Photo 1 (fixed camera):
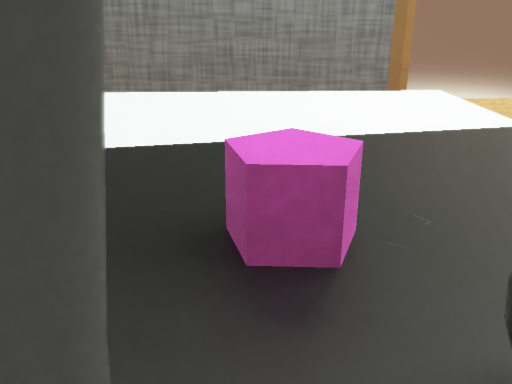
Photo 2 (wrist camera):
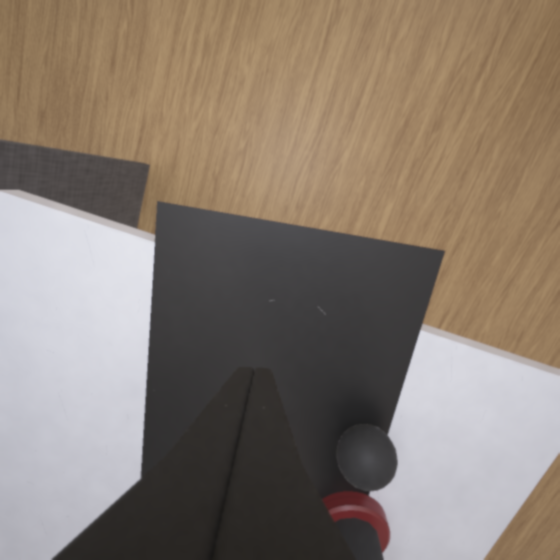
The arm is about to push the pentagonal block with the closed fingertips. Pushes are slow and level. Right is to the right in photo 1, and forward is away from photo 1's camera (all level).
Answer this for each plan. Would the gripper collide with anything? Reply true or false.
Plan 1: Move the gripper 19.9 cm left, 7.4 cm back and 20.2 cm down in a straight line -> true
